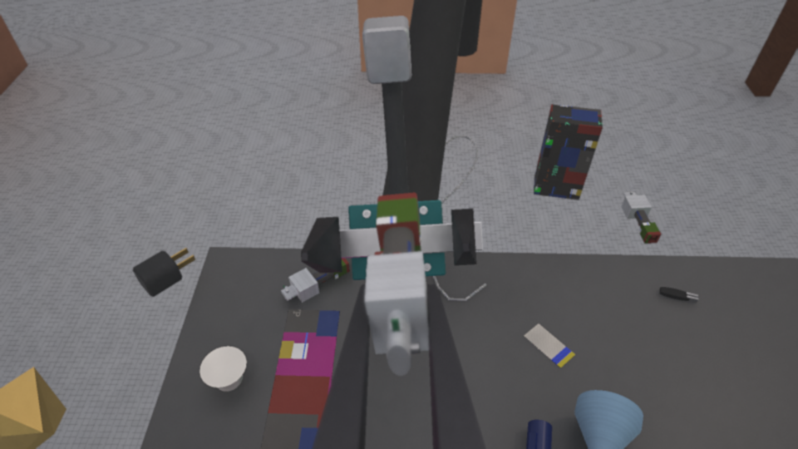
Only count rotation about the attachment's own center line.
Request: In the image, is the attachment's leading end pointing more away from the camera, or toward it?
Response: away
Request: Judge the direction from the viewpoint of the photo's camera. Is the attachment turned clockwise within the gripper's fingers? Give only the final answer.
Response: no
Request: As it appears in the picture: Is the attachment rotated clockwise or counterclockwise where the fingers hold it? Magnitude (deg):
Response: 6 deg counterclockwise
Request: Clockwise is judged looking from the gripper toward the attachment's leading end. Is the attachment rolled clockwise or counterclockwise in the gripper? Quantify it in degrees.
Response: 6 deg counterclockwise
